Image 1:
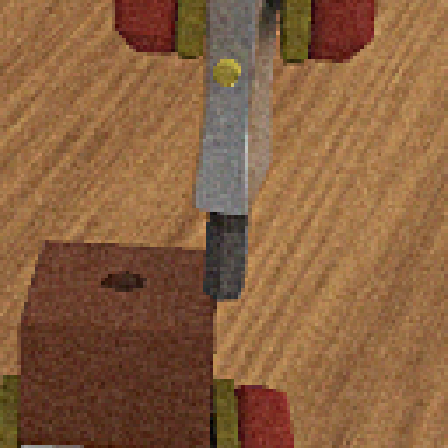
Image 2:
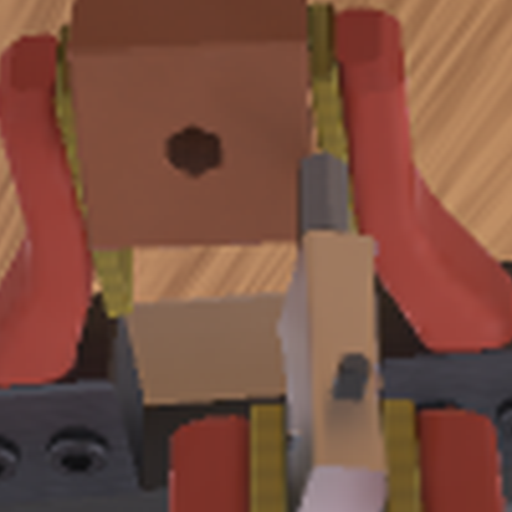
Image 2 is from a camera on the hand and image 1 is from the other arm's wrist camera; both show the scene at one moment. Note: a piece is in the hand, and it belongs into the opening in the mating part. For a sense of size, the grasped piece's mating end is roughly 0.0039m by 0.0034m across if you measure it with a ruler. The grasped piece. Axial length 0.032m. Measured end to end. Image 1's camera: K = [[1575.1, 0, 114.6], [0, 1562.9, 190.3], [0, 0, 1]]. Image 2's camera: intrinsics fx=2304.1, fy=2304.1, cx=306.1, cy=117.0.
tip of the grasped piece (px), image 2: [321, 169]
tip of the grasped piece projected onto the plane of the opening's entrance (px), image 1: [223, 294]
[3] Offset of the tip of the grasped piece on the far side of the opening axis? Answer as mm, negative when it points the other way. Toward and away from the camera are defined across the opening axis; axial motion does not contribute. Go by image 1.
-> -1.8
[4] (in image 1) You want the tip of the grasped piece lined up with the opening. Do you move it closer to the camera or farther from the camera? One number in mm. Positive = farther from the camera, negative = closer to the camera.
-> 1.8
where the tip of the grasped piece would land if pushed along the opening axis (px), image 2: [321, 166]
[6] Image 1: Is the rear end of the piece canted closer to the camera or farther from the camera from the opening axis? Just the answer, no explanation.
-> closer
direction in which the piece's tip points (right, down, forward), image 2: [-0.03, -0.68, 0.74]
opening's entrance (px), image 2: [194, 151]
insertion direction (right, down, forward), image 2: [-0.01, -0.55, 0.84]
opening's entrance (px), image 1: [123, 281]
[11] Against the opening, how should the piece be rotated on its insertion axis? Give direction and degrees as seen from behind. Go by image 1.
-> Anticlockwise 12.5°
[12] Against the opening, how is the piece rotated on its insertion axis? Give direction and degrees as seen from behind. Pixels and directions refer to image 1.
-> Clockwise 12.5°
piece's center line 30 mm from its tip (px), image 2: [336, 500]
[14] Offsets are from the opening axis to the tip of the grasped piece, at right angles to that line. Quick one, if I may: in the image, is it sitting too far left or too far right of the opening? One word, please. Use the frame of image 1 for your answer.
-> right
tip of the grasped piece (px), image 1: [224, 290]
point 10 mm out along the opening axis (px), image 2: [190, 233]
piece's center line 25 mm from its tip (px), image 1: [241, 41]
